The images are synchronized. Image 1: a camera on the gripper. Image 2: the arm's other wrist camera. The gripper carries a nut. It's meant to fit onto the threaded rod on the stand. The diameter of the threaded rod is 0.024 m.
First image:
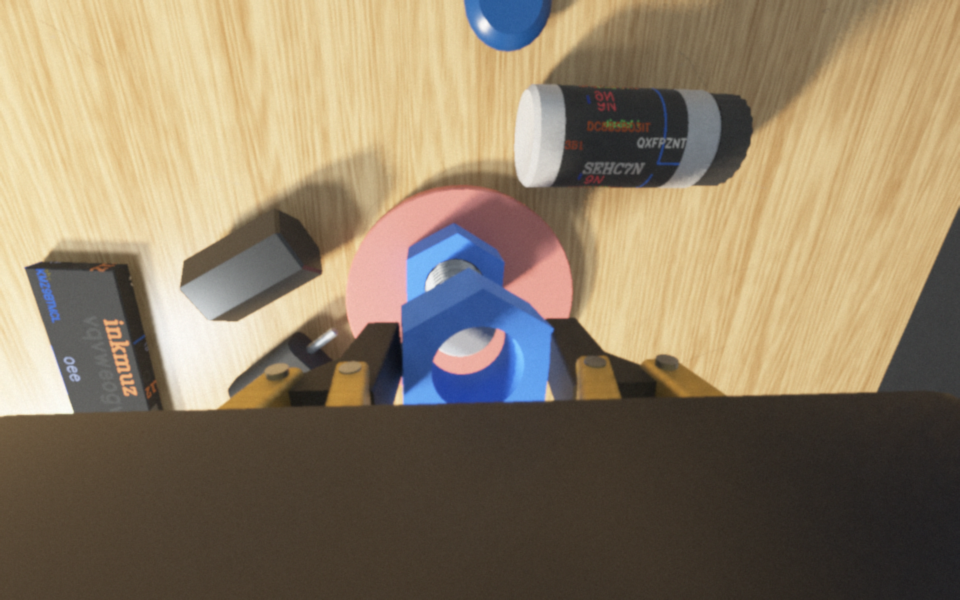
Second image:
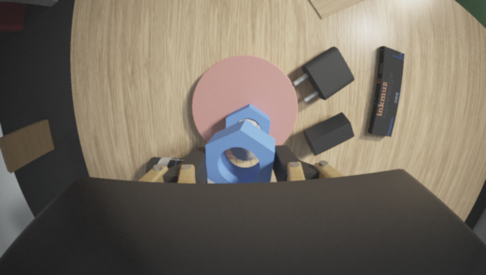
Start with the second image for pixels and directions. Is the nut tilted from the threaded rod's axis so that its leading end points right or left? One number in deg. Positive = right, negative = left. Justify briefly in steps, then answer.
Leading end at (243, 151)
20 mm back along its center line: (238, 166)
If it were straight, that would be at (241, 165)
The difference has a component of 2.5 px left
At about 1.76 px/mm, that's 2.5 / 1.76 = 1.4 mm
Its tail end leans asin(1.4 / 20) = 4° that way, so its leading end points right
Final answer: 4
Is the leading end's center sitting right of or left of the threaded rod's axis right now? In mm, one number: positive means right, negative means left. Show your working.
Leading end at (243, 151), threaded rod at (244, 146)
Gap along the axis ≈ 8.6 mm
Pushed straight on, it lands at (244, 146)
Its miss has a component of 0.3 px left
Scale that way ≈ 1.42 px/mm
Offset = 0.3 / 1.42 = 0.2 mm
Final answer: -0.2
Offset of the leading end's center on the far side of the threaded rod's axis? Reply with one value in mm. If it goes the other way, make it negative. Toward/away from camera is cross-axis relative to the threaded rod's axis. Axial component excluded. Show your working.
The second image: leading end at (243, 151), threaded rod at (244, 146)
The first image: leading end at (465, 338), threaded rod at (462, 326)
Let g be the gap along the axis, d the offset away from the second image's camera, and s the offset to the right in the second image
s ≈ -0.2 mm
In the second image it looks 3.2 mm out along the axis: 0.37 g + 0.93 d = 3.2
In the first image it looks 3.8 mm out along the axis: 0.44 g - 0.85 d - 0.28 s = 3.8
Solving: g = 8.6 mm, d = 0.0 mm
Final answer: 0.0
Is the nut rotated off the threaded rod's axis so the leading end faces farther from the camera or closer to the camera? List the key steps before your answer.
If it were straight, the nut would be seen about 23° from end-on
It's seen about 27° from end-on
Its tail end leans 27 - 23 = 4° farther from the camera, so its leading end points closer to the camera
Final answer: closer
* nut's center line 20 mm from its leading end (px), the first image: (478, 369)
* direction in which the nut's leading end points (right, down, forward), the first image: [-0.19, -0.33, 0.93]
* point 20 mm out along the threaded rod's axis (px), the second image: (242, 158)
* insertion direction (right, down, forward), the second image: [0.07, -0.32, 0.94]
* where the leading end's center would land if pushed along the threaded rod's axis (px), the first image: (463, 326)
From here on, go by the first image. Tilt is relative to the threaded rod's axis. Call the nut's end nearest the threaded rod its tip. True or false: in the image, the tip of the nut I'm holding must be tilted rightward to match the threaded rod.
True
